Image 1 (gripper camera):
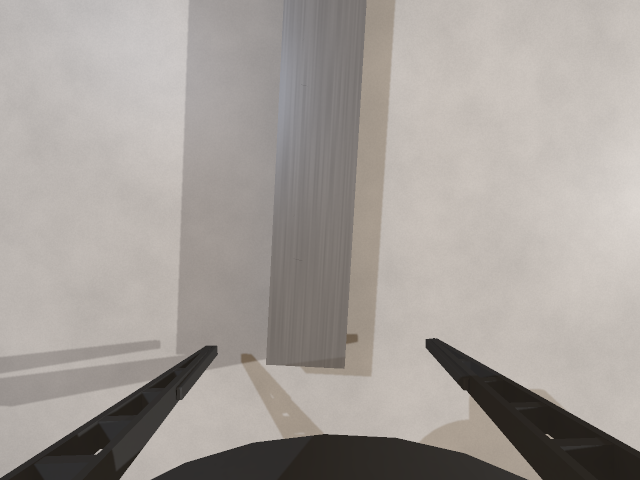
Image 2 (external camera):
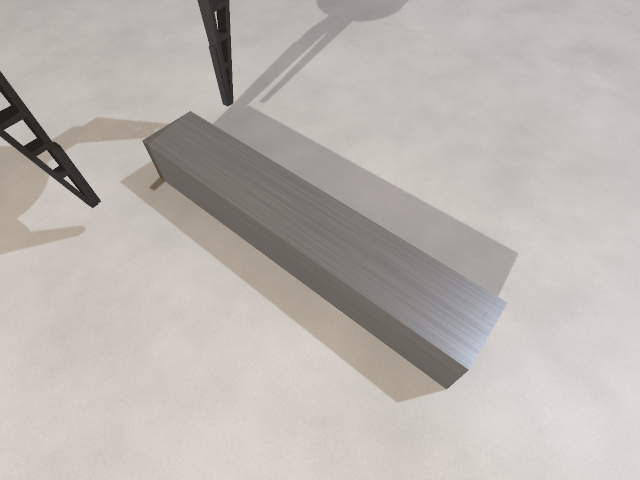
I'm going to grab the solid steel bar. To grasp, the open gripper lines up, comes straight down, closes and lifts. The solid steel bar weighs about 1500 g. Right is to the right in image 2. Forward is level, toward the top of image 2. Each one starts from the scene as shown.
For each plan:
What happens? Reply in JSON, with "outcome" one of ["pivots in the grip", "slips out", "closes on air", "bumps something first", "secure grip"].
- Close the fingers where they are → {"outcome": "pivots in the grip"}
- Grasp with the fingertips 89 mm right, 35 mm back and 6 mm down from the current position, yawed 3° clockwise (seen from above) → {"outcome": "secure grip"}
